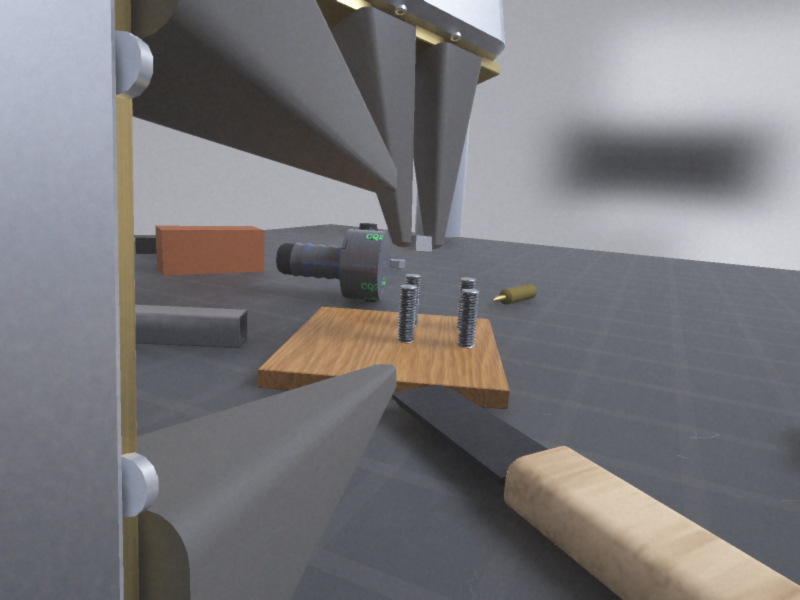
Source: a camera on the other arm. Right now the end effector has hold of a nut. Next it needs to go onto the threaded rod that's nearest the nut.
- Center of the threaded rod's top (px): (408, 286)
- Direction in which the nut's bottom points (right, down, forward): [-0.05, 1.00, 0.07]
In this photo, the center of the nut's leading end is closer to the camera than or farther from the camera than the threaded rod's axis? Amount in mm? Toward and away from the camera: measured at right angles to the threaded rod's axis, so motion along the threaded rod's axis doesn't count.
Hard to tell from this view: somewhere between 7.0 mm closer and 4.0 mm farther. A closer look or another angle would help.
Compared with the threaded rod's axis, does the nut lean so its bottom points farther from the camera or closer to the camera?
Closer
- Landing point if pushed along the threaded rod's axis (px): (414, 286)
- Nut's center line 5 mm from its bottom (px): (417, 240)
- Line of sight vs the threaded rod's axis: 79°
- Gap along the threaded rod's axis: 15.5 mm
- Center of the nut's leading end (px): (416, 251)
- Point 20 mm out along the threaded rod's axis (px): (411, 241)
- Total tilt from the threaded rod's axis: 9°
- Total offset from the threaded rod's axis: 2.8 mm
